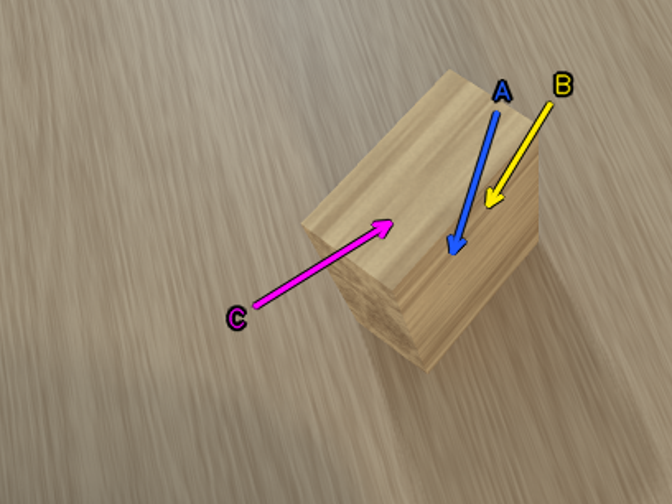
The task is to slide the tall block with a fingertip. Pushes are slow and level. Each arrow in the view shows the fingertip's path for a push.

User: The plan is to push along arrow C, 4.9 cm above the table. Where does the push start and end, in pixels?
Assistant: From (255, 306) to (389, 223)

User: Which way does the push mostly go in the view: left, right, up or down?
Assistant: right

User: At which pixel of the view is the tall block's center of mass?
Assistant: (437, 233)

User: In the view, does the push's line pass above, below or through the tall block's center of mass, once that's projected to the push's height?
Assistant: Through it

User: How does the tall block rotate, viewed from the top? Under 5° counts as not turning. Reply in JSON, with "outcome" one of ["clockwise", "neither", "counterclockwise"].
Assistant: {"outcome": "neither"}
